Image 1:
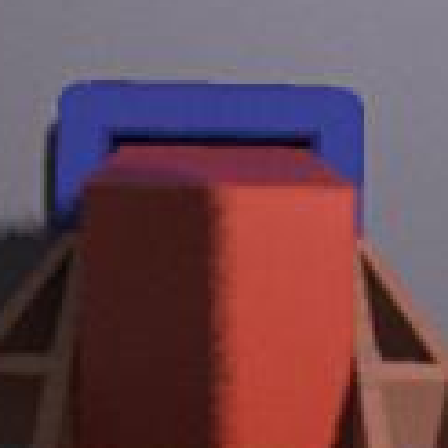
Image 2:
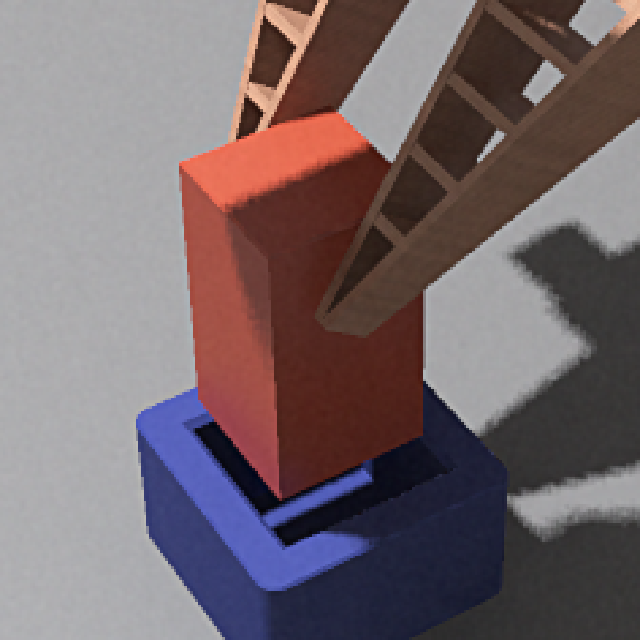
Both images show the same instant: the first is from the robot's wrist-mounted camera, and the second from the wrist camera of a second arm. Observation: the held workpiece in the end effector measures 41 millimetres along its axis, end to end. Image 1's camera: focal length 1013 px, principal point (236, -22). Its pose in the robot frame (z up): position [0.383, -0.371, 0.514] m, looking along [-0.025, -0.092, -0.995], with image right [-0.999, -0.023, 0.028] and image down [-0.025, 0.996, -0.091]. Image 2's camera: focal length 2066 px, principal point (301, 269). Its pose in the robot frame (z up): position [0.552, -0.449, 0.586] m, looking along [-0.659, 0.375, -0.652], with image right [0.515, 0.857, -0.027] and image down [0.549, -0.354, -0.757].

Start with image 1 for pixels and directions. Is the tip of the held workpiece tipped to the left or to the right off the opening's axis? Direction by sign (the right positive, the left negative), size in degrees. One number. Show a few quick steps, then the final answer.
Tip at (213, 239)
30 mm back along its center line: (215, 295)
If it were straight, that would be at (215, 295)
The difference has a component of 0.1 px to the right
At about 11.25 px/mm, that's 0.1 / 11.25 = 0.0 mm
Its rear end leans asin(0.0 / 30) = 0° that way
Answer: 0
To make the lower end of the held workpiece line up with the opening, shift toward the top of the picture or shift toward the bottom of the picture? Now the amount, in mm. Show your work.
Tip at (213, 239), opening at (208, 241)
Gap along the axis ≈ 4.9 mm
Pushed straight in, it lands at (213, 233)
Its miss has a component of 8.0 px toward the top of the picture
Scale that way ≈ 8.28 px/mm
Offset = 8.0 / 8.28 = 1.0 mm
Answer: 1.0 mm down
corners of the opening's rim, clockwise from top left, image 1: (108, 135), (312, 139), (309, 348), (101, 345)
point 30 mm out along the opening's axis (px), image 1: (208, 295)
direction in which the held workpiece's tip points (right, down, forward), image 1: [-0.03, 0.09, 1.00]
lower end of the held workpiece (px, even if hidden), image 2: (309, 419)
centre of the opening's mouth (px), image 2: (318, 444)
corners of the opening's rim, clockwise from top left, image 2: (191, 424), (348, 356), (449, 465), (286, 542)
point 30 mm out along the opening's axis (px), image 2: (313, 276)
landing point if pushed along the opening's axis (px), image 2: (310, 444)
